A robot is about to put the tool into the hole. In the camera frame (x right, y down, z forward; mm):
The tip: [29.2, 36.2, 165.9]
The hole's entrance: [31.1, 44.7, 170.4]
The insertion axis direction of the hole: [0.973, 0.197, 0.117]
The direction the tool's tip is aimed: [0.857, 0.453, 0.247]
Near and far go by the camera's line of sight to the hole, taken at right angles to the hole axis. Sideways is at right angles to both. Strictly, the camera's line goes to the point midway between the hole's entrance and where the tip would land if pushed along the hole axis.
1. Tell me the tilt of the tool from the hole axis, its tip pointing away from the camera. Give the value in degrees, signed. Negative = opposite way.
11

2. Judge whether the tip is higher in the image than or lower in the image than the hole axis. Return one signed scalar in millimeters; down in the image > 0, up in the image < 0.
-7

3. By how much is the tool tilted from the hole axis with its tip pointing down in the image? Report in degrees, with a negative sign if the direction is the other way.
14

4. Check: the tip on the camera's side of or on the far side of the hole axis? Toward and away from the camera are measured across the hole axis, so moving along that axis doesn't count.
Camera's side
